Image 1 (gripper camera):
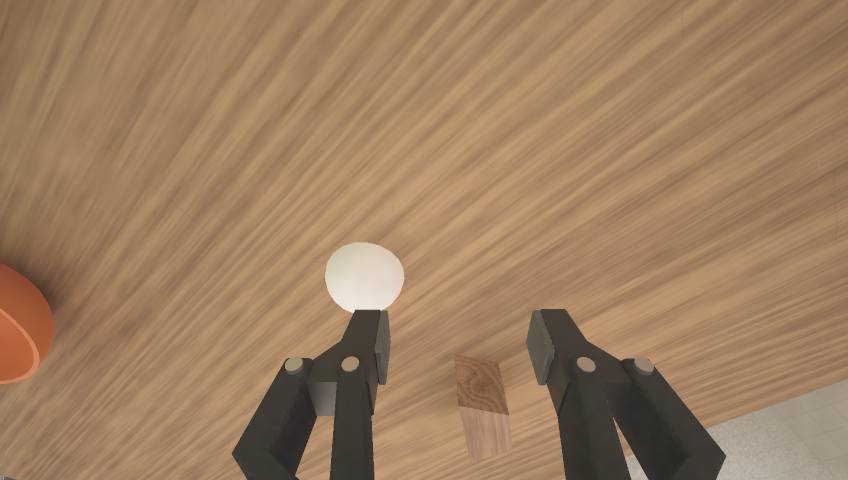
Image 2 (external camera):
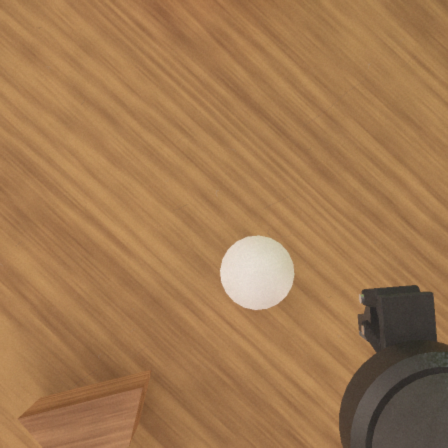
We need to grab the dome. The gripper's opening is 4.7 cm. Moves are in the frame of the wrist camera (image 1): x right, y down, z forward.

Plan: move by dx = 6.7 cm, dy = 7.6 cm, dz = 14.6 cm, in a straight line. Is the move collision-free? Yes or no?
No

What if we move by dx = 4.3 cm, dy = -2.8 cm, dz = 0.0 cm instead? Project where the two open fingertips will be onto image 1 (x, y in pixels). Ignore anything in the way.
[515, 244] and [655, 244]

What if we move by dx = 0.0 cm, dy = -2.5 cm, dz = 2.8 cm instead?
[396, 249] and [508, 249]
